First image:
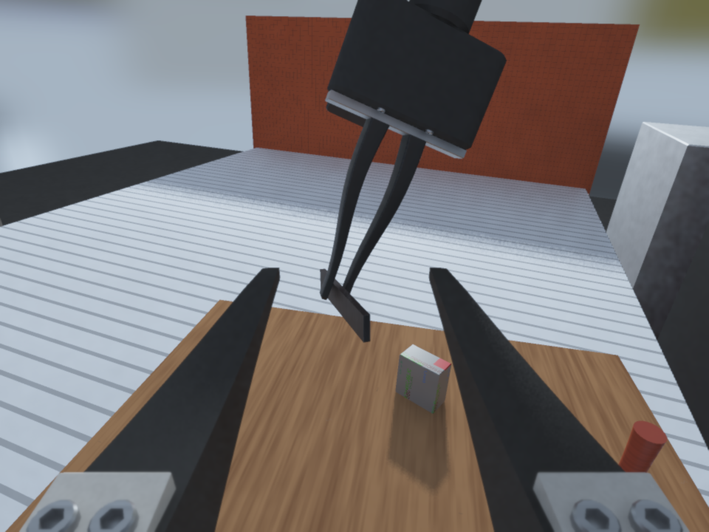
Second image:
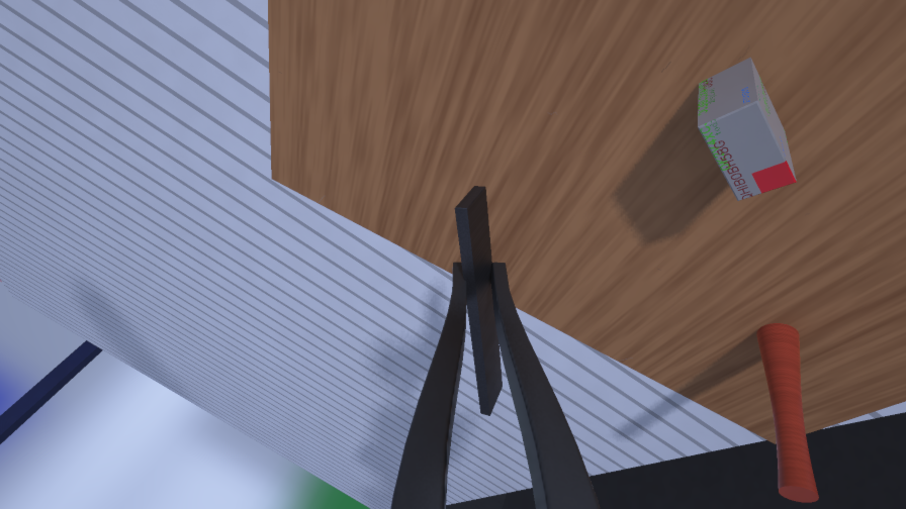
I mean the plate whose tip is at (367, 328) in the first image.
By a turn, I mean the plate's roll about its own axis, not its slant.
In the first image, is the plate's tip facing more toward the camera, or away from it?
toward
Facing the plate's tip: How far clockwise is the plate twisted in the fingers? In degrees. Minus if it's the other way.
-23
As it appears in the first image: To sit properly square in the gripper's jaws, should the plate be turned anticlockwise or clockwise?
clockwise
